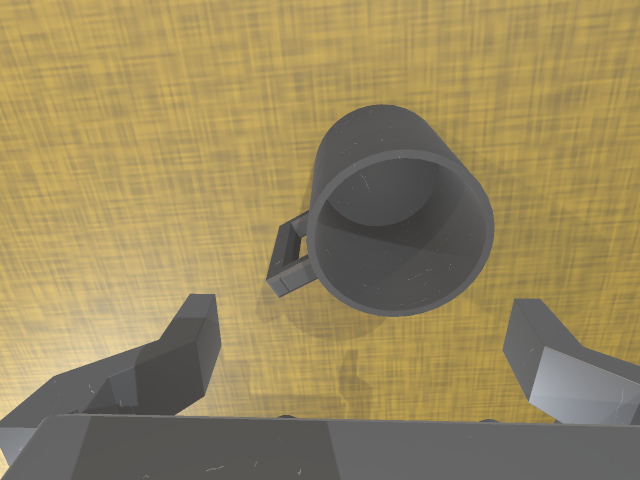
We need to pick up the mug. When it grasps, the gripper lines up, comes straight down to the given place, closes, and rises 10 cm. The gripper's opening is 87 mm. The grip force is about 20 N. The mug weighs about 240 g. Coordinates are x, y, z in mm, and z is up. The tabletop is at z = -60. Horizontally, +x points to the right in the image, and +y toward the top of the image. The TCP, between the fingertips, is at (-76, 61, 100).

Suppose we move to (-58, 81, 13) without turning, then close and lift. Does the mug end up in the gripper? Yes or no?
Yes
